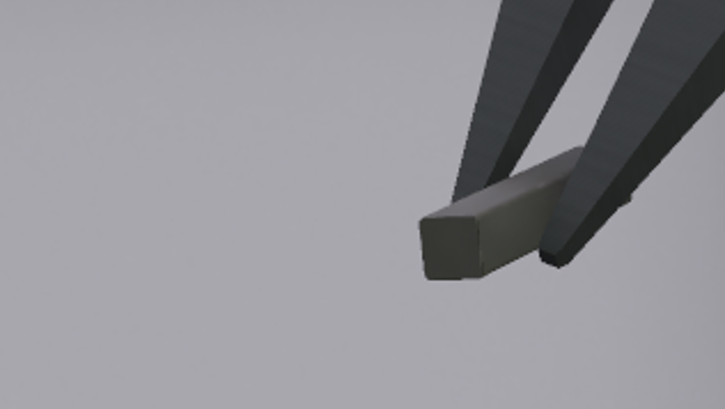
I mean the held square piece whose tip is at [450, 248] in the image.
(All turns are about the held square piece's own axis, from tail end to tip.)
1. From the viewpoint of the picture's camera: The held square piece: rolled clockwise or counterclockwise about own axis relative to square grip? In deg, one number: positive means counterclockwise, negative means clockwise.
23

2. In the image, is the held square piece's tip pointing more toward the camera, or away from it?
Toward

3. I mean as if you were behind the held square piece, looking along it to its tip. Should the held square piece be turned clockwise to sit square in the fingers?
No

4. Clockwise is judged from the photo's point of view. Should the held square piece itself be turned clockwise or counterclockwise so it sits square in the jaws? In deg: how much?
Clockwise, 23°
